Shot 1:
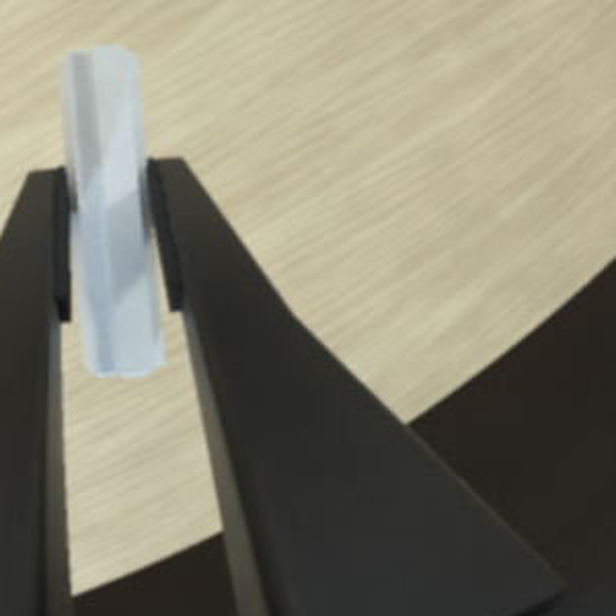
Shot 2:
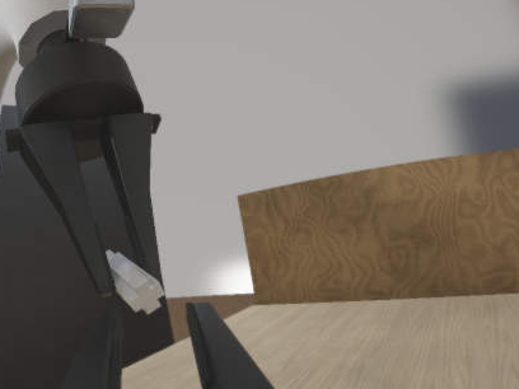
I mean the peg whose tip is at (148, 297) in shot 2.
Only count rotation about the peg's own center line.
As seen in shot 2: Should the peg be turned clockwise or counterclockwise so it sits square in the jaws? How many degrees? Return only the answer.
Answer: Clockwise, 20 degrees

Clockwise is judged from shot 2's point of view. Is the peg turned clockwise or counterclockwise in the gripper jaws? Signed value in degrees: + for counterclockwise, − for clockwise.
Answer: 20

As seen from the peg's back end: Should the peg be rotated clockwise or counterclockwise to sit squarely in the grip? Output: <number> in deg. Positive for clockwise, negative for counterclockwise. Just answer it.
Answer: -20

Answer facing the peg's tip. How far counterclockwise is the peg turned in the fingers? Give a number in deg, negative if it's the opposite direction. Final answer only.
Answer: 20
